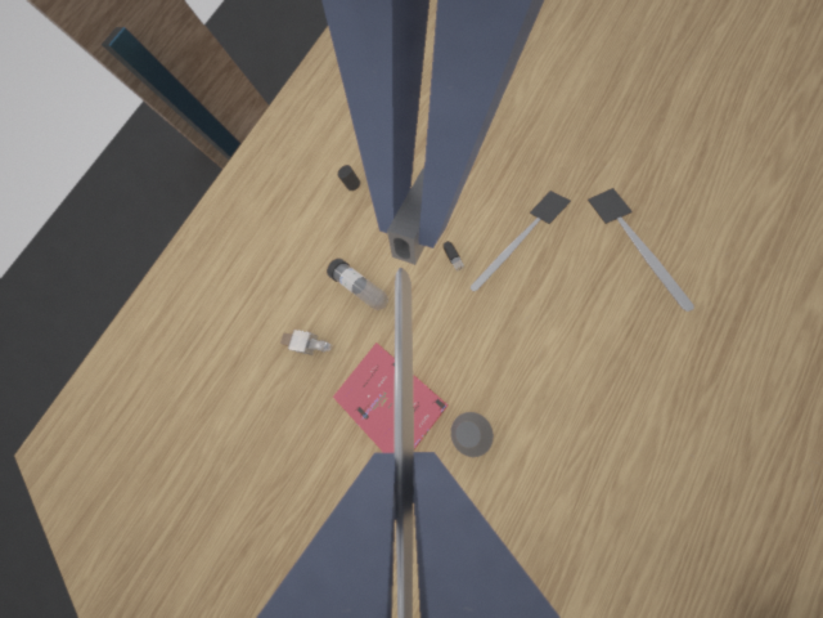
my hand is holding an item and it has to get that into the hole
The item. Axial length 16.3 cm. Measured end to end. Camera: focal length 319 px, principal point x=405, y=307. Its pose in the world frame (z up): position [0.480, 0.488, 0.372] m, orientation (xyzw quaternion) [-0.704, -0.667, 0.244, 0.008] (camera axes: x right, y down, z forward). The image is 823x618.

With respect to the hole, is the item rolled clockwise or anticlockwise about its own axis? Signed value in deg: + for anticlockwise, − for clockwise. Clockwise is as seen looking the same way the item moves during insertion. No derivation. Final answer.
24
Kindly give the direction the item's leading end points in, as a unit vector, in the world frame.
[-1.00, -0.03, -0.04]
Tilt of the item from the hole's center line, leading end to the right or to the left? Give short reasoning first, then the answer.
Leading end at x=403, y=271
50 mm back along its center line: x=404, y=401
If it were straight, that would be at x=343, y=388
The difference has a component of 58.3 px to the right
At about 2.94 px/mm, that's 58.3 / 2.94 = 19.8 mm
Its rear end leans asin(19.8 / 50) = 23° that way, so its leading end points to the left
Answer: Left
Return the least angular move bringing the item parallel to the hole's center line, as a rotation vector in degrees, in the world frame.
[1, -8, -23]
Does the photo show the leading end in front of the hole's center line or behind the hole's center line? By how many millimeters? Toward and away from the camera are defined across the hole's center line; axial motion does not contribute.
In front, 2.4 mm
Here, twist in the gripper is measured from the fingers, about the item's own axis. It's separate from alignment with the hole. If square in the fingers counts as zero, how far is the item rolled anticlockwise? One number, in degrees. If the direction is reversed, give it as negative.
29
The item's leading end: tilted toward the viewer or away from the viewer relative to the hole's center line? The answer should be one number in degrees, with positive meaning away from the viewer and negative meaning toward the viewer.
7
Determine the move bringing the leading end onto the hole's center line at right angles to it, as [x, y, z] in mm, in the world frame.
[-2.0, -4.8, 0.4]
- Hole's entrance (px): x=402, y=248
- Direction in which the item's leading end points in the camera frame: [-0.01, -0.92, 0.40]
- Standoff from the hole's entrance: 9.9 mm
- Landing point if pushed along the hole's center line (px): x=413, y=251
